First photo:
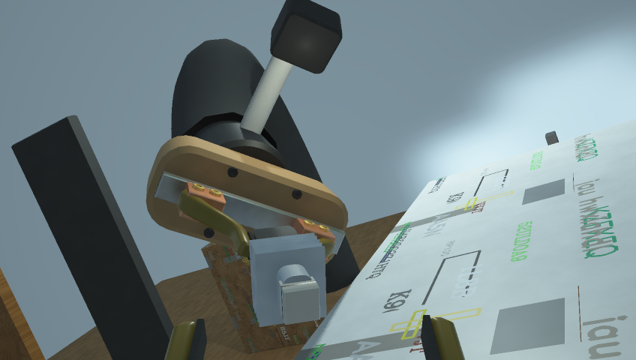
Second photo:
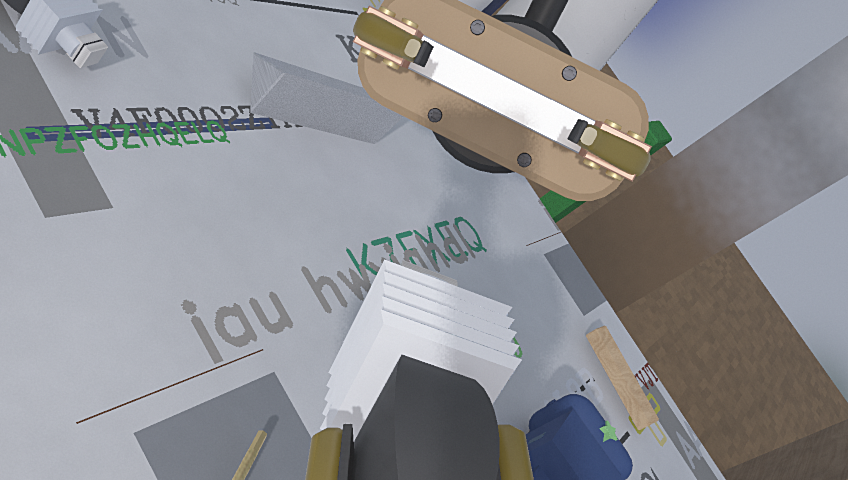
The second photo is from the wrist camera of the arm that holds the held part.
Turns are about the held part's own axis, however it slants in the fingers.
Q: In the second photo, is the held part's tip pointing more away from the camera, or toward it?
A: away
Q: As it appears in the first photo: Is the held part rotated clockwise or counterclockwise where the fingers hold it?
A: counterclockwise
